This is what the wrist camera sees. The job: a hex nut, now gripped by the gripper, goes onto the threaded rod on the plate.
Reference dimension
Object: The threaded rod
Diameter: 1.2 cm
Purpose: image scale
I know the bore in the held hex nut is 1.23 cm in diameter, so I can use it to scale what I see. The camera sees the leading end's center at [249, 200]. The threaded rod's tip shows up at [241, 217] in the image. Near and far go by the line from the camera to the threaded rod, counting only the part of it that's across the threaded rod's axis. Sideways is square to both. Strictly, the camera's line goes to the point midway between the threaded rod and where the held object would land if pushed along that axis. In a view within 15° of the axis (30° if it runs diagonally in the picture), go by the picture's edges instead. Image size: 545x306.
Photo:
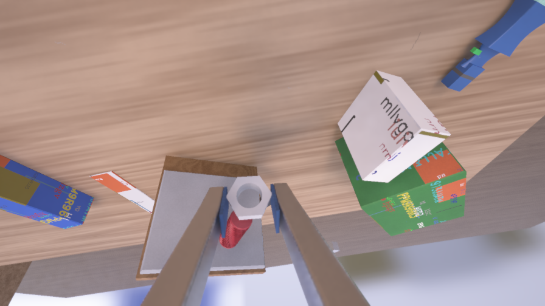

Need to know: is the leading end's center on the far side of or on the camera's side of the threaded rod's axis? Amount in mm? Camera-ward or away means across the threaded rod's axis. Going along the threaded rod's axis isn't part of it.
Far side, 8.7 mm

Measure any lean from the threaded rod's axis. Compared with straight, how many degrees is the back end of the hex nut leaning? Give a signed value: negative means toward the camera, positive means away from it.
-21.0°

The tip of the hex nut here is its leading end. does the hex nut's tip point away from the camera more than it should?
yes

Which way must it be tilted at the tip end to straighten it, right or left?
left
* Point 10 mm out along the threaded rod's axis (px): [247, 209]
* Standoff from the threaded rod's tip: 3.9 mm
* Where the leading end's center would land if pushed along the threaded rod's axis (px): [247, 203]
